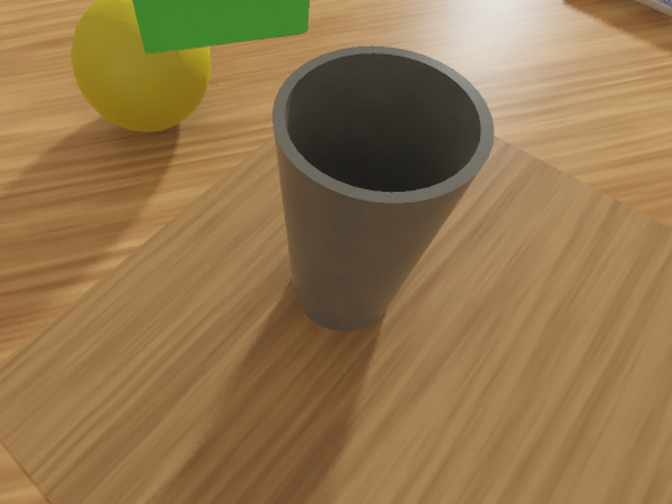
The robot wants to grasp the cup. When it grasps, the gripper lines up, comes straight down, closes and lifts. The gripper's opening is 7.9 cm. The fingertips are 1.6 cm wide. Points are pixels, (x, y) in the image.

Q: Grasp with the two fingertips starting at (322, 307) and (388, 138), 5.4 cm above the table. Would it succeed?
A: Yes.
